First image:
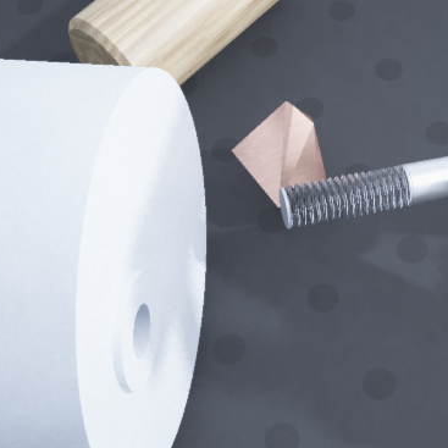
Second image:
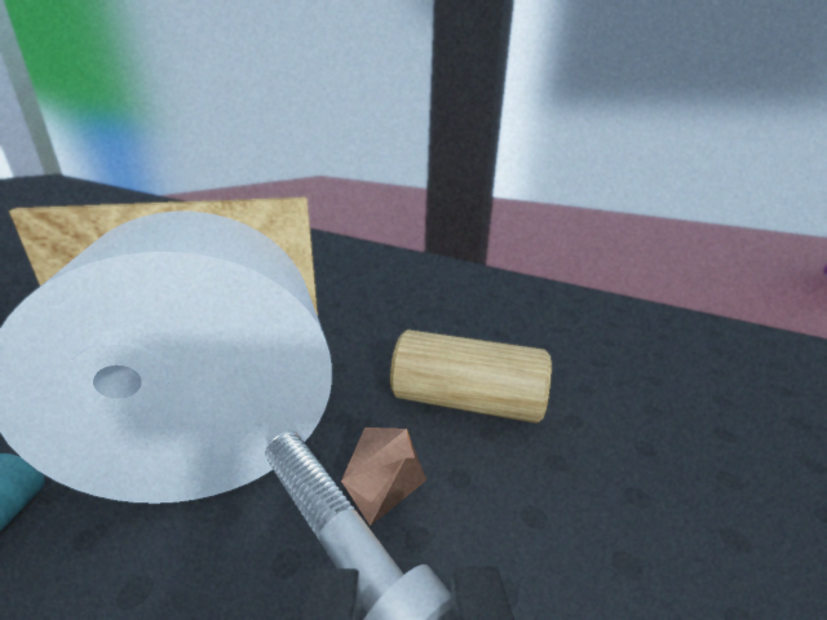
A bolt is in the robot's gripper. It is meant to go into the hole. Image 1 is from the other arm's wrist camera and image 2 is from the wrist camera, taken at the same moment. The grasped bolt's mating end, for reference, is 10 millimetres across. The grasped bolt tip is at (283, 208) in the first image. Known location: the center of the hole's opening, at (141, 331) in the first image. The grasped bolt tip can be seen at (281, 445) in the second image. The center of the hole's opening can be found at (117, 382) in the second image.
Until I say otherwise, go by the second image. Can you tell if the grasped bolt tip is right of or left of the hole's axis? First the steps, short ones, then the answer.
Leading end at (281, 445), hole at (117, 382)
Gap along the axis ≈ 21.0 mm
Pushed straight in, it lands at (276, 398)
Its miss has a component of 159.5 px right
Scale that way ≈ 3.85 px/mm
Offset = 159.5 / 3.85 = 41.4 mm
Answer: Right
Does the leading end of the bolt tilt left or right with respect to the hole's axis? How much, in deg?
21° left
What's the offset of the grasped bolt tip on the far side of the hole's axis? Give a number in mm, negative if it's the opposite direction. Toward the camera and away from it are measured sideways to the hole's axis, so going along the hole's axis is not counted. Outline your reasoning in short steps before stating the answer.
The second image: leading end at (281, 445), hole at (117, 382)
The first image: leading end at (283, 208), hole at (141, 331)
Let g be the gap along the axis, d the offset away from the second image's camera, and s the offset to the right in the second image
s ≈ 41.4 mm
In the second image it looks 5.9 mm out along the axis: 0.58 g + 0.79 d - 0.22 s = 5.9
In the first image it looks 28.5 mm out along the axis: 0.96 g + 0.23 d + 0.18 s = 28.5
Solving: g = 21.1 mm, d = 3.5 mm
Answer: 3.5
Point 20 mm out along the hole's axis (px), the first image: (246, 339)
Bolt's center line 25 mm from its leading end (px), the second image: (330, 514)
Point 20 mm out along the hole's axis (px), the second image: (93, 432)
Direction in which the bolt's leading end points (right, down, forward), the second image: [-0.66, -0.43, 0.62]
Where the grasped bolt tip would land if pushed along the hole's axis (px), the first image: (191, 202)
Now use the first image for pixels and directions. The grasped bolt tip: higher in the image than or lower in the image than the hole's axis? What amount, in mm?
27.2 mm higher
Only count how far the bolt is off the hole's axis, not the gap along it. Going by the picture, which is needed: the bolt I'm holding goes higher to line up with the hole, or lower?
lower
